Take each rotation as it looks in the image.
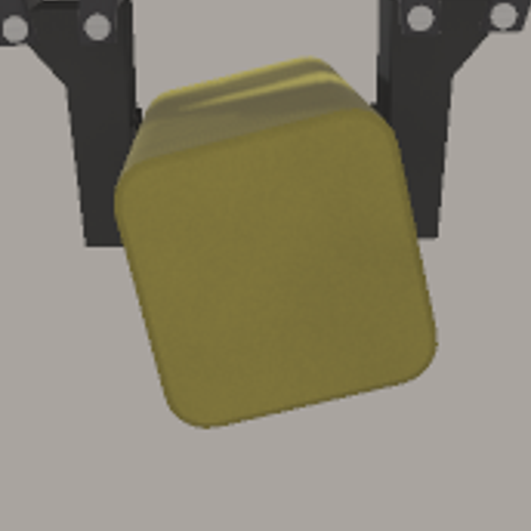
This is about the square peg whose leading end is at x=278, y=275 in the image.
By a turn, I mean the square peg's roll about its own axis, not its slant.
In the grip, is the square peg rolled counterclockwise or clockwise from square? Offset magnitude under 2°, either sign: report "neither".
counterclockwise
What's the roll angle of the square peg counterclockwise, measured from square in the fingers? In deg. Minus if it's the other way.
13
